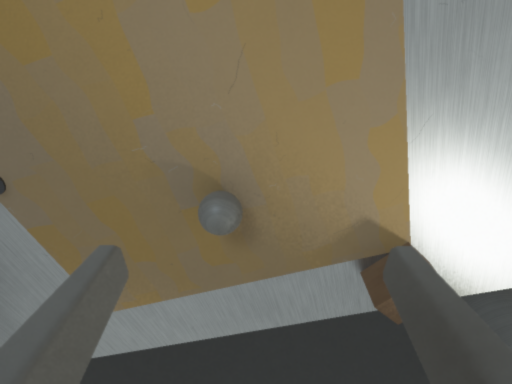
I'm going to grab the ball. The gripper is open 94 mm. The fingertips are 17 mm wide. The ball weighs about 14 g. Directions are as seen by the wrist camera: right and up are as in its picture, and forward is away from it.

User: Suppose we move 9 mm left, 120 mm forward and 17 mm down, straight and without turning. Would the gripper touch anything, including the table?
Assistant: No.

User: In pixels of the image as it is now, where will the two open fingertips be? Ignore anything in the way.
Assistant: (184, 244) and (303, 244)

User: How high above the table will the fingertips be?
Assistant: 32 mm
